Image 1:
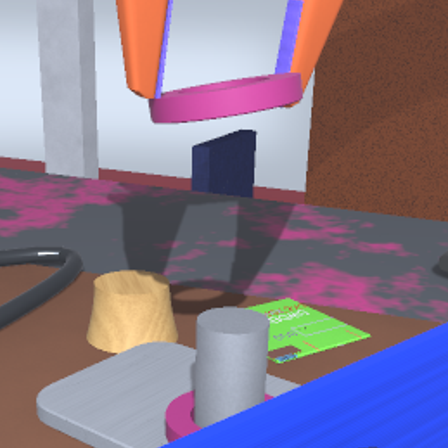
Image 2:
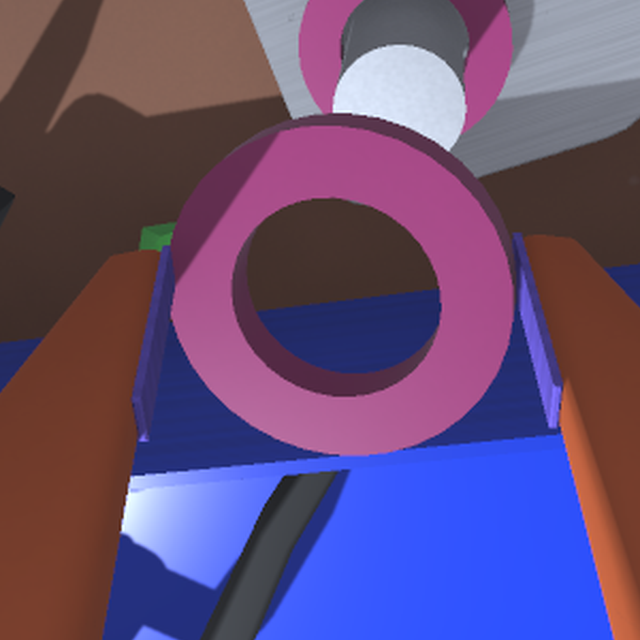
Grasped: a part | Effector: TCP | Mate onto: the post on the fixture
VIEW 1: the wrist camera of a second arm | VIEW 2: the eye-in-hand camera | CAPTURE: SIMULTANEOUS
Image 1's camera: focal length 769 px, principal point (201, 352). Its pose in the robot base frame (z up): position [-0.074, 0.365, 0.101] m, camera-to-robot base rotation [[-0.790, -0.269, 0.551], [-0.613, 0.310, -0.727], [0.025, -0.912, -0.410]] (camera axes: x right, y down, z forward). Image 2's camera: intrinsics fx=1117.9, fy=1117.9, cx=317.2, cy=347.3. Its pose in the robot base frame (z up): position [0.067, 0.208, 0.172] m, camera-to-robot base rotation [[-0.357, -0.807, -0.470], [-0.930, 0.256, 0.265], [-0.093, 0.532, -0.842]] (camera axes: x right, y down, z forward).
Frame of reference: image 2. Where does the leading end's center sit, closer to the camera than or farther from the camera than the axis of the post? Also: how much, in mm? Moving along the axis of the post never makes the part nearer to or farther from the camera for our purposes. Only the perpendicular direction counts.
0 mm

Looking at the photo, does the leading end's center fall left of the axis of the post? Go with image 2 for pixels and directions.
yes

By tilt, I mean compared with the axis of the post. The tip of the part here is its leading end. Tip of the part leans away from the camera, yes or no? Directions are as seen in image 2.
Yes

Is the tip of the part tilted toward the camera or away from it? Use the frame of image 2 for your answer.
away

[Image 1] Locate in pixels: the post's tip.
(233, 320)

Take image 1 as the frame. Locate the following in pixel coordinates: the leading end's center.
(226, 110)

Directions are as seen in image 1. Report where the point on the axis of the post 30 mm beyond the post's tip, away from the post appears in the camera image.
(239, 191)

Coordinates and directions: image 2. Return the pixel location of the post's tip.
(399, 110)

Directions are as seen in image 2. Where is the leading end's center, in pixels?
(345, 281)

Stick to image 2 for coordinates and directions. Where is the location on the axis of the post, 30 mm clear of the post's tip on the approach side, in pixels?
(389, 211)

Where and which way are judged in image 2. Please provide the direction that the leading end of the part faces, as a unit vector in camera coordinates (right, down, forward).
[0.22, -0.41, 0.88]

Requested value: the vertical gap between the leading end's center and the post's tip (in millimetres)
47 mm

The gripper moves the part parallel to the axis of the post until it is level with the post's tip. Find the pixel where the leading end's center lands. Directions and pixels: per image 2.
(372, 104)

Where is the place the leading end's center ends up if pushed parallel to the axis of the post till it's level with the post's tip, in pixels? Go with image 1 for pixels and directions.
(218, 321)
